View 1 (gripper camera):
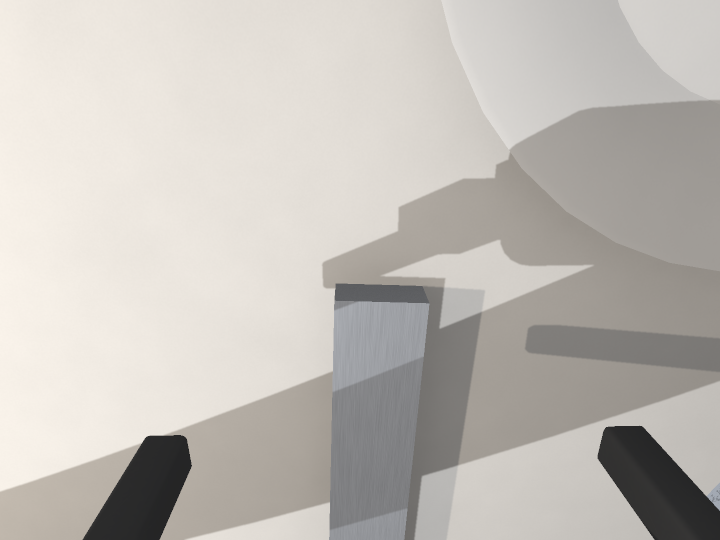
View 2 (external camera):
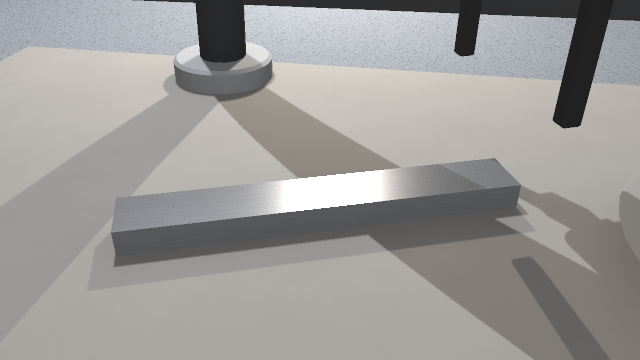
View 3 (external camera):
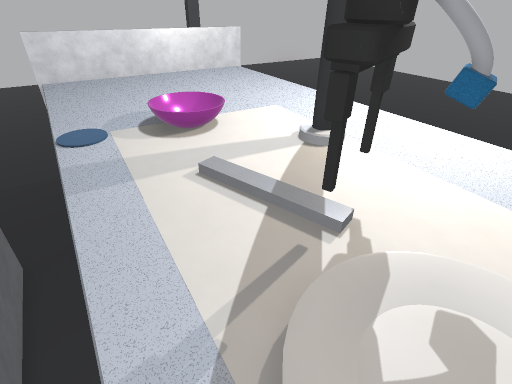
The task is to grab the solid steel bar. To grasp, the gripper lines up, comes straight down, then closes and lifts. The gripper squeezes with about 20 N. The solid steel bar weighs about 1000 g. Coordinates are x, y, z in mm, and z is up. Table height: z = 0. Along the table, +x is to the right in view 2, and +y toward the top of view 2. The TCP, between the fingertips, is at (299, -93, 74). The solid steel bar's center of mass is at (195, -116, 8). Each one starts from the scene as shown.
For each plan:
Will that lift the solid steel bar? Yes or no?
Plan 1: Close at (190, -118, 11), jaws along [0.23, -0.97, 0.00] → Yes
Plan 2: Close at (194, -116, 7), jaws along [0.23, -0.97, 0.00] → Yes
